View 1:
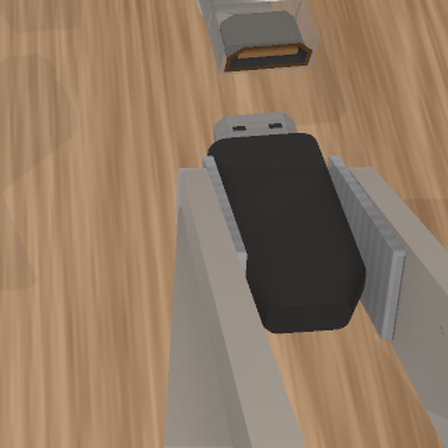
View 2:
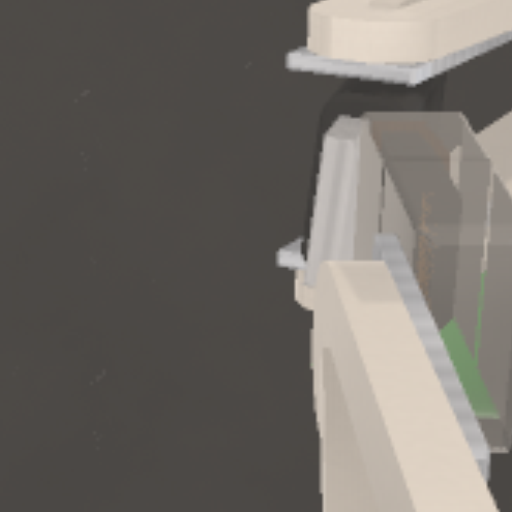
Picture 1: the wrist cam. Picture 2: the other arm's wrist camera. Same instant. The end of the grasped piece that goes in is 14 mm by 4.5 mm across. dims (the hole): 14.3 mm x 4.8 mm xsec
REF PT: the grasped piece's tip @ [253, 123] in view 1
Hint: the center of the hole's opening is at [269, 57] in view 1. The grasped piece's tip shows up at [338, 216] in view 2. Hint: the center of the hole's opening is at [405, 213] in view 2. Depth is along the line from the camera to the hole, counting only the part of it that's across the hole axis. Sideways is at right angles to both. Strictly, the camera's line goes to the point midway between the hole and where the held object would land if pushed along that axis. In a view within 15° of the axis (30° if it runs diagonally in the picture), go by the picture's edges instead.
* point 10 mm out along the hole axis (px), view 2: [385, 168]
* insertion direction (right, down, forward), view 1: [-0.14, -0.79, 0.60]
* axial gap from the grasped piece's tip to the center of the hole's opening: 12 mm
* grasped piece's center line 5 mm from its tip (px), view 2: [347, 202]
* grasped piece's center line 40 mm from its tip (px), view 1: [300, 291]

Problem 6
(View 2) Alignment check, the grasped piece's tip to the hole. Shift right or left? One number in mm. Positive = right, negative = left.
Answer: +5

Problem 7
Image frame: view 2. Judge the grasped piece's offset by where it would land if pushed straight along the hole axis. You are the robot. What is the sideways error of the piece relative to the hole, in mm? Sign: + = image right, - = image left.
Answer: -5 mm

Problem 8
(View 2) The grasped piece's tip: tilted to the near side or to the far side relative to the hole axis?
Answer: near side

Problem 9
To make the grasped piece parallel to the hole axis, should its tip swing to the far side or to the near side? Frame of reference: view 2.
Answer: far side
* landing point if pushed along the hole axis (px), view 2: [359, 273]

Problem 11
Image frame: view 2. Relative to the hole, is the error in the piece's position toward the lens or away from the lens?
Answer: Away from the lens

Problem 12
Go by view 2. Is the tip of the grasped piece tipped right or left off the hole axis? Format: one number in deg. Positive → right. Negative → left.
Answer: -14

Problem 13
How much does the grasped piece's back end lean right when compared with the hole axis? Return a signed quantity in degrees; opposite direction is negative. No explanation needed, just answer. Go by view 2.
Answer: +14

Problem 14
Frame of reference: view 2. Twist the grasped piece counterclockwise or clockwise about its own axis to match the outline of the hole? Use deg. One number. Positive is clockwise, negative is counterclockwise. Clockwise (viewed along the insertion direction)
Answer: +5
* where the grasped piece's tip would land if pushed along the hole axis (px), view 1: [237, 71]
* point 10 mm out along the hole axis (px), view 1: [283, 99]
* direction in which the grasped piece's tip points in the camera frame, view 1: [-0.03, -0.56, 0.83]

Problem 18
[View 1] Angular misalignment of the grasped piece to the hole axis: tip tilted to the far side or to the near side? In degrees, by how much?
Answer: far side, 20°
